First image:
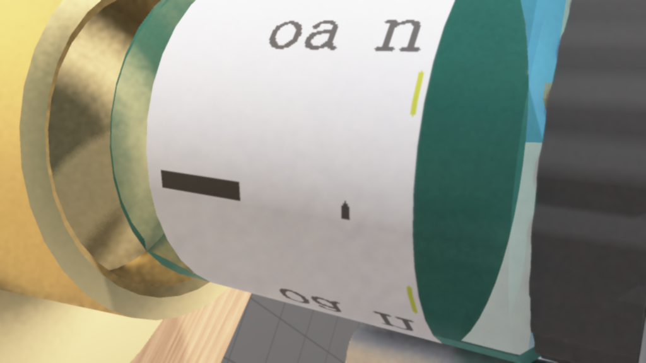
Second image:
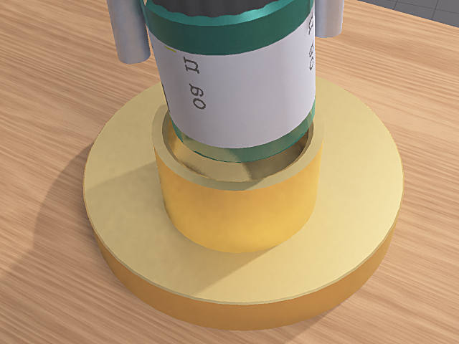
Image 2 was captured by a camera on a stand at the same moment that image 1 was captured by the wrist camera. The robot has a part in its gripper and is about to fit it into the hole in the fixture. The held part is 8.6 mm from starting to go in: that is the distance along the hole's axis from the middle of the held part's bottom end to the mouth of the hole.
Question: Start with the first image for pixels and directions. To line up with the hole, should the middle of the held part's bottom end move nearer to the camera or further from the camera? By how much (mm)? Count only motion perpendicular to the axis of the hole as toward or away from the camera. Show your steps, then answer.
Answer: The first image: leading end at (220, 130), hole at (184, 141)
The second image: leading end at (243, 111), hole at (237, 124)
Let g be the gap along the axis, d the offset away from the first image's camera, and s the offset downward in the first image
s ≈ -2.2 mm
In the first image it looks 7.3 mm out along the axis: 0.73 g + 0.68 d + 0.01 s = 7.3
In the second image it looks 5.4 mm out along the axis: 0.72 g - 0.68 d - 0.13 s = 5.4
Solving: g = 8.6 mm, d = 1.6 mm
Final answer: 1.6 mm nearer
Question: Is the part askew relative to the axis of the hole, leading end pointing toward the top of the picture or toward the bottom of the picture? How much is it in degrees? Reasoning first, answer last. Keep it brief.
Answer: Leading end at (220, 130)
50 mm back along its center line: (457, 155)
If it were straight, that would be at (458, 129)
The difference has a component of 25.8 px toward the bottom of the picture
At about 6.09 px/mm, that's 25.8 / 6.09 = 4.2 mm
Its back end leans asin(4.2 / 50) = 5° that way, so its leading end points toward the top of the picture
Final answer: 5° up
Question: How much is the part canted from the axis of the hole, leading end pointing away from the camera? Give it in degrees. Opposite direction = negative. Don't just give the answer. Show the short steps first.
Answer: Leading end at (220, 130)
50 mm back along its center line: (457, 155)
If it were straight, that would be at (458, 129)
The difference has a component of 0.4 px further from the camera
At about 1.91 px/mm, that's 0.4 / 1.91 = 0.2 mm
Its back end leans asin(0.2 / 50) = 0° that way
Final answer: 0
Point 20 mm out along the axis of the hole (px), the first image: (261, 141)
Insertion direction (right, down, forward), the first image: [-0.86, -0.04, 0.50]
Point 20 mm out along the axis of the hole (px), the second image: (236, 89)
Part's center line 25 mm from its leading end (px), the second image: (236, 65)
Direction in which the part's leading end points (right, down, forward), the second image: [0.11, 0.64, 0.76]
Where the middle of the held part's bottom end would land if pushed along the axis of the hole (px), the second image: (243, 126)
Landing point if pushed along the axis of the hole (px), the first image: (189, 130)
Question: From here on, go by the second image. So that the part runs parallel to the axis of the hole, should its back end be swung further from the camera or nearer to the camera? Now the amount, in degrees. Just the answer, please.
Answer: 1° further
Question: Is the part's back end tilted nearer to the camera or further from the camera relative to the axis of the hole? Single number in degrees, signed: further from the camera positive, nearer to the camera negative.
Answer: -1
